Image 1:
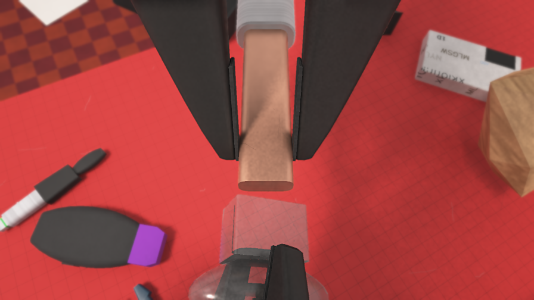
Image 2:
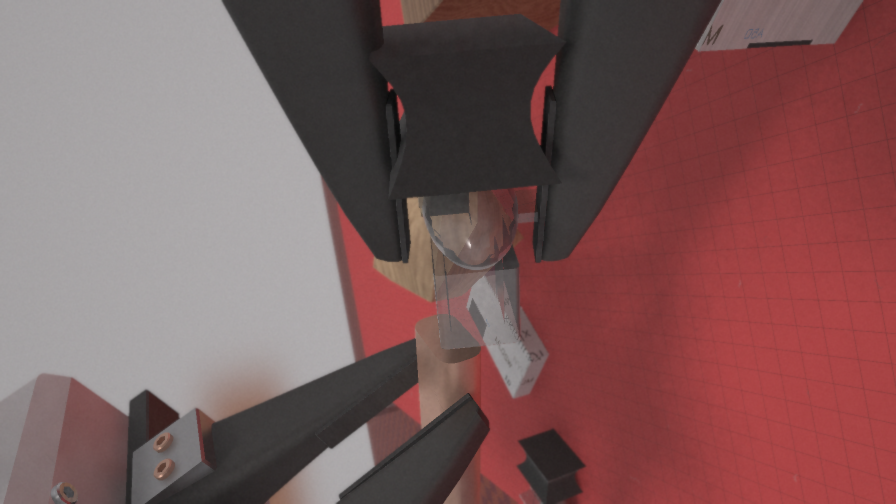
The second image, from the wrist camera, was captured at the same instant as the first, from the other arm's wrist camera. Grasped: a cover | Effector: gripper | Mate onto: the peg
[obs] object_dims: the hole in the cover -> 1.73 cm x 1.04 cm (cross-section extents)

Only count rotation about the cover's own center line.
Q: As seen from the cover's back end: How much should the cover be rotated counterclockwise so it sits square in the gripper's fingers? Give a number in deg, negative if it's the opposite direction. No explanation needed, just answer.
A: -6
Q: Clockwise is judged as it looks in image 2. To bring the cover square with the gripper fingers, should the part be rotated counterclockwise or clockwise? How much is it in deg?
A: 6° clockwise
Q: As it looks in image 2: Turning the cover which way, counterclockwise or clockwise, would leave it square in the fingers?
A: Clockwise
